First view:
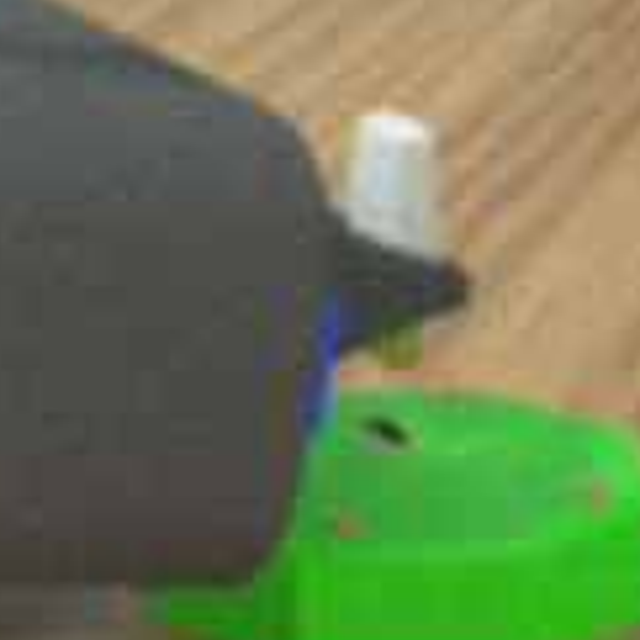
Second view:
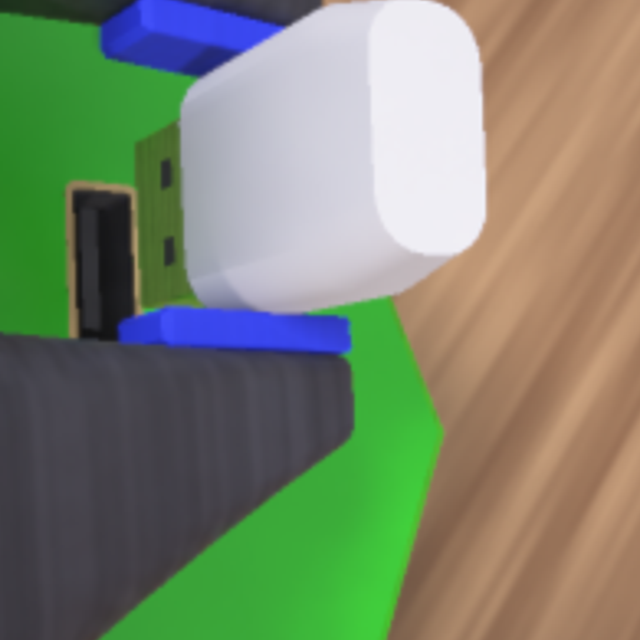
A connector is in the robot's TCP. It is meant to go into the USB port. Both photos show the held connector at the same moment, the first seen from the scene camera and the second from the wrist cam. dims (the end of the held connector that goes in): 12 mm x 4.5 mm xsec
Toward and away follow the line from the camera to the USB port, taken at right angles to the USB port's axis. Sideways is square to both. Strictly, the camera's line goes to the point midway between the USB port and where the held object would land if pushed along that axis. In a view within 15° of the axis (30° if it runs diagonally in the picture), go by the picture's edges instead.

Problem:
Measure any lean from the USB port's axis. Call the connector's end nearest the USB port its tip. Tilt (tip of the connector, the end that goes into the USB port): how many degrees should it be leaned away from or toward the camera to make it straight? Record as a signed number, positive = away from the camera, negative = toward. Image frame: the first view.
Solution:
-2.3°
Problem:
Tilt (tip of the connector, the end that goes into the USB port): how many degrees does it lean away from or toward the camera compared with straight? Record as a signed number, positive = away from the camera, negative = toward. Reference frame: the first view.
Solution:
2.3°
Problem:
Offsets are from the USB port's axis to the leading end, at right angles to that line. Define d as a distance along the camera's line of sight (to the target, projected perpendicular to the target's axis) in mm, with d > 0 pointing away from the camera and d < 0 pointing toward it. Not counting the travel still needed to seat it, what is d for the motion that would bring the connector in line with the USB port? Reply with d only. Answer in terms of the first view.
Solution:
-1.4
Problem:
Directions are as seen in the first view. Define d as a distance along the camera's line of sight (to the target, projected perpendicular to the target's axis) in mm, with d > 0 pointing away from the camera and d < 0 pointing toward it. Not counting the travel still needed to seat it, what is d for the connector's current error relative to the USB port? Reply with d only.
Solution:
1.4
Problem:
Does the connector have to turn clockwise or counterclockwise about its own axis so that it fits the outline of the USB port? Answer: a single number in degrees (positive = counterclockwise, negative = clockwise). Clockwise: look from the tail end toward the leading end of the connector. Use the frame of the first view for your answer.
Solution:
-1.2
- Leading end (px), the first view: (387,358)
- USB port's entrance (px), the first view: (385,430)
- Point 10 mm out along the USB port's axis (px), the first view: (386,362)
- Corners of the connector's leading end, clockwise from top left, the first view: (355,347), (384,343), (420,370), (391,374)
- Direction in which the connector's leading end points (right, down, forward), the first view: [0.00, 0.89, 0.46]
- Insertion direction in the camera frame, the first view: [0.02, 0.91, 0.42]
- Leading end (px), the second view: (164,227)
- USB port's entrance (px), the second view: (104,267)
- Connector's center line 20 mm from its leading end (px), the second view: (300,175)
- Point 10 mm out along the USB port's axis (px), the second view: (154,243)
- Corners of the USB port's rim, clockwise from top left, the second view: (71,187), (131,193), (136,346), (77,344)
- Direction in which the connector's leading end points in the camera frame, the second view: [-0.57, 0.03, 0.82]
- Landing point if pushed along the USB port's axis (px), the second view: (113,252)
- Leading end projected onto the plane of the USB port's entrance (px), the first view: (387,427)
